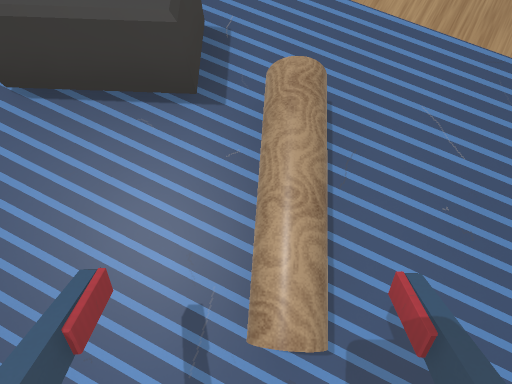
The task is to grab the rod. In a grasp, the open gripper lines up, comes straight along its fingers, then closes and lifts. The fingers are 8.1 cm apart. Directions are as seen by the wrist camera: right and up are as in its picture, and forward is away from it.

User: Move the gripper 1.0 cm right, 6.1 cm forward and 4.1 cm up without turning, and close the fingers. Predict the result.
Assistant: It's held firmly, and lifts cleanly.

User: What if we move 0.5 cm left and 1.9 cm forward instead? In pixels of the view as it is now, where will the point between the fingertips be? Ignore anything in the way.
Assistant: [237, 264]

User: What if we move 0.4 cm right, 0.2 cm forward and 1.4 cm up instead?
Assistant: [266, 229]

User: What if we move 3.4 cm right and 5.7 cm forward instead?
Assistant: [323, 245]

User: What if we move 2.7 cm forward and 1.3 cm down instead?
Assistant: [253, 294]
